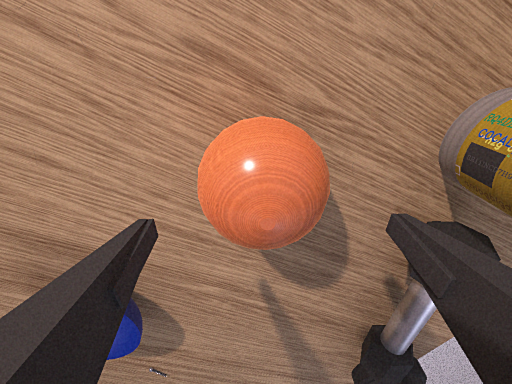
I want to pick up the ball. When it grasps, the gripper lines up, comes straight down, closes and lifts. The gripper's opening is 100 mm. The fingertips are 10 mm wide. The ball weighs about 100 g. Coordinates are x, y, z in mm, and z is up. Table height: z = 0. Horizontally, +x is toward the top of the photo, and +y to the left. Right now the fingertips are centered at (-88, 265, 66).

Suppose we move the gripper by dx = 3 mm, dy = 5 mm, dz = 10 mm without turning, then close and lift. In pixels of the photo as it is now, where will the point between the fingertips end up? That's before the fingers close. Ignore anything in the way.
(263, 236)

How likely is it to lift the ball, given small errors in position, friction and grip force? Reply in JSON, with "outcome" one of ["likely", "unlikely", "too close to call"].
{"outcome": "unlikely"}
